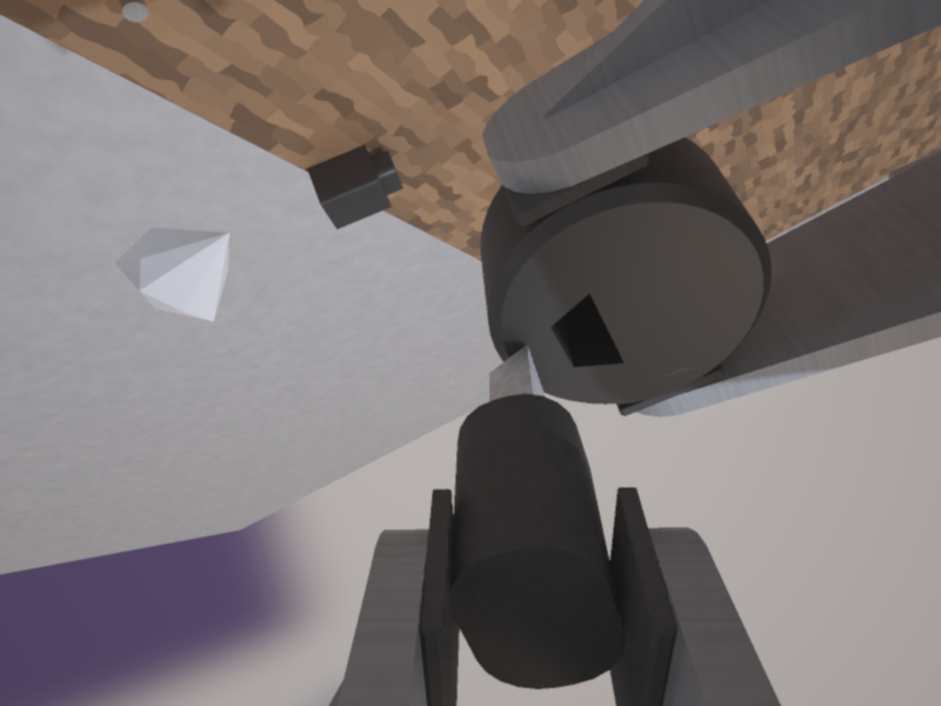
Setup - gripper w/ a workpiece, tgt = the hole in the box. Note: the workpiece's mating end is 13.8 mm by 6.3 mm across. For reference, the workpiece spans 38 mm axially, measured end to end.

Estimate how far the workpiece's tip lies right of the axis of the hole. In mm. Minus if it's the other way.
-10.2
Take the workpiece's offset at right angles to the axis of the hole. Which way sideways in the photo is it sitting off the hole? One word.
left
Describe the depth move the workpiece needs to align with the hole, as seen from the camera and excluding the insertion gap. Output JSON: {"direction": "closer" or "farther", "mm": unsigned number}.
{"direction": "closer", "mm": 5.5}
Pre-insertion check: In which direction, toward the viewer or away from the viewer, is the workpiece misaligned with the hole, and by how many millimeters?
Away from the viewer, 5.5 mm
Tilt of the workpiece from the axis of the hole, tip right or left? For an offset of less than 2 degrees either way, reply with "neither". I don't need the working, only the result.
neither
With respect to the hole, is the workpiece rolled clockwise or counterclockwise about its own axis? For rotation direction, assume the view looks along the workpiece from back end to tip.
clockwise
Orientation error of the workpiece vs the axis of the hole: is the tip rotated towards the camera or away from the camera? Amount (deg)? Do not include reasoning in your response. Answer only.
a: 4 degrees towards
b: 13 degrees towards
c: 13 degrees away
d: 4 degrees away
c
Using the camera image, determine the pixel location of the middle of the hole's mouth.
(584, 339)
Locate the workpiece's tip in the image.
(519, 389)
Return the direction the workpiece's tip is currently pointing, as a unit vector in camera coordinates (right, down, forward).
[0.02, -0.50, 0.86]
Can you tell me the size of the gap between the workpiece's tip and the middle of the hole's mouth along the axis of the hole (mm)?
1.6 mm
